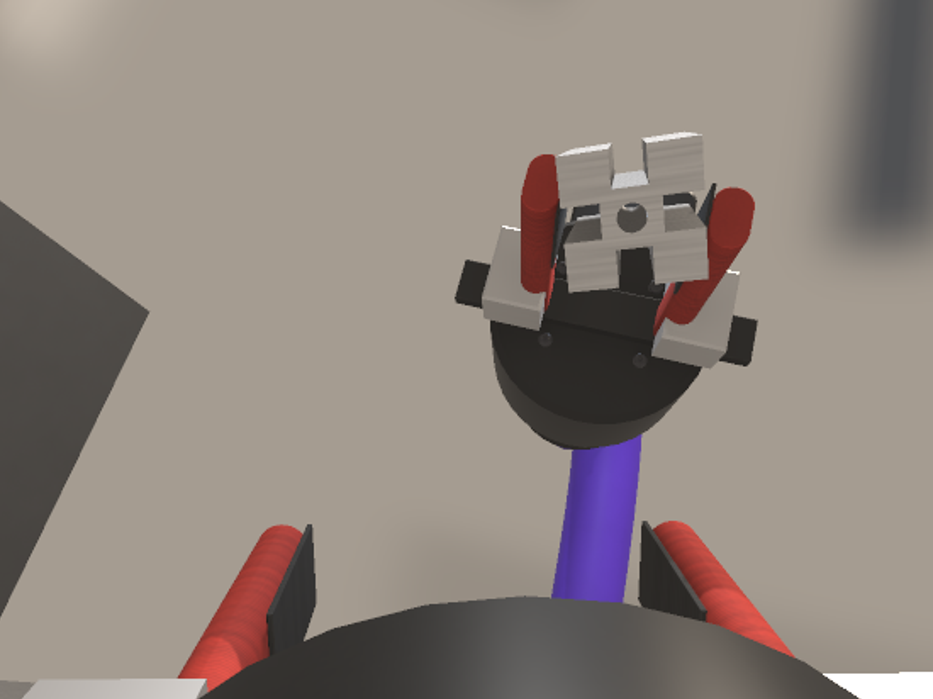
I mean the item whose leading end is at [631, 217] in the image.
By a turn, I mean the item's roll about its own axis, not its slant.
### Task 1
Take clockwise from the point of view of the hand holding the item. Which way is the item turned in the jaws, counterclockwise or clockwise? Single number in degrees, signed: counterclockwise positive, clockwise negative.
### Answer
-18

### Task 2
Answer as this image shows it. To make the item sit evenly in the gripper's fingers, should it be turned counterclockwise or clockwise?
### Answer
Clockwise

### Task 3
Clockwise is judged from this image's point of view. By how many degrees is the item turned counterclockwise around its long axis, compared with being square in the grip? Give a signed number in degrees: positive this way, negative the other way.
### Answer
18

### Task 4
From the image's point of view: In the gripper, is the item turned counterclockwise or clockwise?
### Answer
Counterclockwise

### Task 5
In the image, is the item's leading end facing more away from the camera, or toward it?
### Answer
Toward
